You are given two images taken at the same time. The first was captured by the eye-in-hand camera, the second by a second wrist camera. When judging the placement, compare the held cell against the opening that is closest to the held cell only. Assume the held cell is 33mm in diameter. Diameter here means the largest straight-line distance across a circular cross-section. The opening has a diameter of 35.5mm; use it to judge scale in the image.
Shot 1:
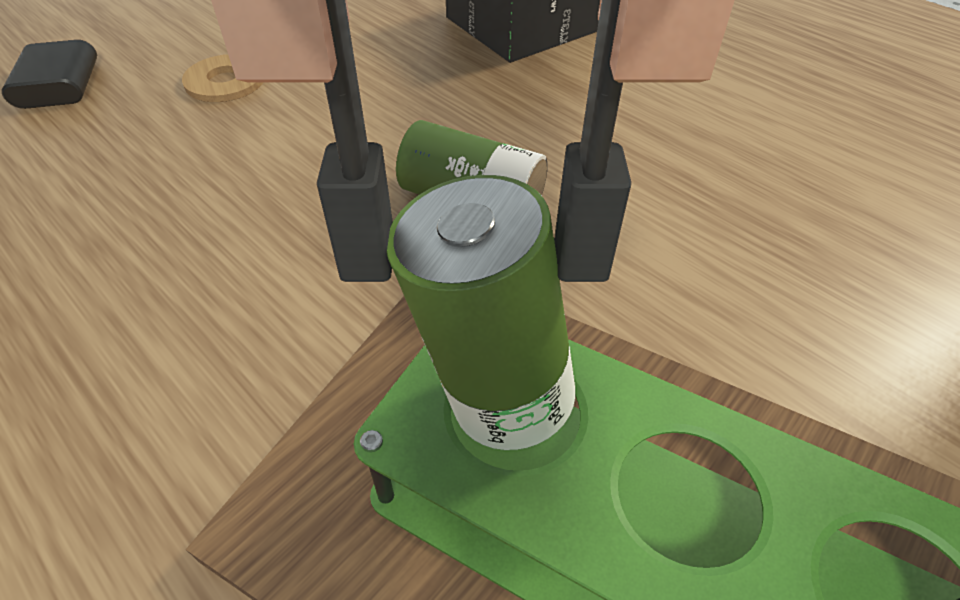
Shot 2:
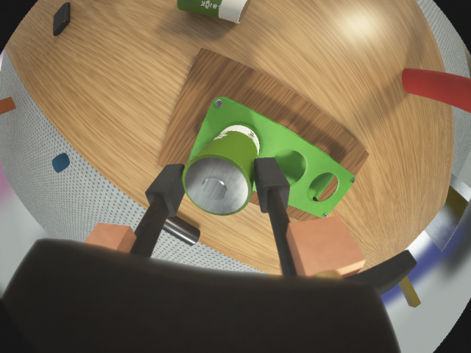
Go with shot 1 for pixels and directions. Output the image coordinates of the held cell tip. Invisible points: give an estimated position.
(513, 394)
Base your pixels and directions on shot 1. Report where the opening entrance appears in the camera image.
(515, 408)
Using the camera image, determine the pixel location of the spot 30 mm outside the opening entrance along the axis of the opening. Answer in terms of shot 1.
(521, 342)
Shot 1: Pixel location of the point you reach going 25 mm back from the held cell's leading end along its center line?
(497, 338)
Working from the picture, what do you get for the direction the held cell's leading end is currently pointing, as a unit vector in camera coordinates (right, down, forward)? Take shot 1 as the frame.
[0.19, 0.64, 0.74]
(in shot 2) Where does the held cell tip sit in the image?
(238, 146)
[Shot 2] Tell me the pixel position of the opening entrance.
(238, 145)
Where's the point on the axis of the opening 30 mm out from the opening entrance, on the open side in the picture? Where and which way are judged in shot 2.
(240, 159)
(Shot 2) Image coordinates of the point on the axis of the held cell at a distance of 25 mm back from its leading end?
(231, 158)
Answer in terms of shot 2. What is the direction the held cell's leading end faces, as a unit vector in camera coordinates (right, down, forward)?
[0.18, -0.47, 0.86]
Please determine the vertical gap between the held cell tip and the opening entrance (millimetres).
5
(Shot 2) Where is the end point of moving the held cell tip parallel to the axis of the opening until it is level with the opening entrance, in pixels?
(237, 143)
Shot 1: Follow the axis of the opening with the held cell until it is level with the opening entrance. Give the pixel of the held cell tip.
(512, 405)
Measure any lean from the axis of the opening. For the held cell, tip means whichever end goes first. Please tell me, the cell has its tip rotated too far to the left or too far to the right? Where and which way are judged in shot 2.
Too far to the right.
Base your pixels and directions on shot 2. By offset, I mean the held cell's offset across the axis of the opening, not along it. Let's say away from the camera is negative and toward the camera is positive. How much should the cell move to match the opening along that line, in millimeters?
-1 mm
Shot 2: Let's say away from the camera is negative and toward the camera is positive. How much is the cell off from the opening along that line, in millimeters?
+1 mm
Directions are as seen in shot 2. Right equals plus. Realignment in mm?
1 mm
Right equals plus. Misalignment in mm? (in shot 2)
-1 mm
